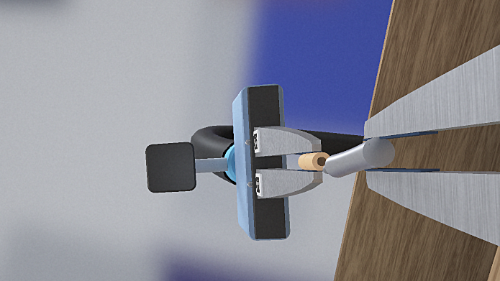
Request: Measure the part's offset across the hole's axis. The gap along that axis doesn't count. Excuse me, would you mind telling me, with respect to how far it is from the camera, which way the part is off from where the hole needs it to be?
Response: Too near the camera
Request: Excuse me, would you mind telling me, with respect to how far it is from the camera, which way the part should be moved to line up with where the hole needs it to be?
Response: Farther from the camera
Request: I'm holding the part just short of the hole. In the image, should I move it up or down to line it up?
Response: up
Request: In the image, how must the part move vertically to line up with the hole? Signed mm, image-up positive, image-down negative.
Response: +3 mm
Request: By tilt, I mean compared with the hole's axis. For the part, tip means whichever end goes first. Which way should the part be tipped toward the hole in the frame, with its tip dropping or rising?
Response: rising
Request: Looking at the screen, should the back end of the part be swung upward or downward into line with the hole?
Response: downward
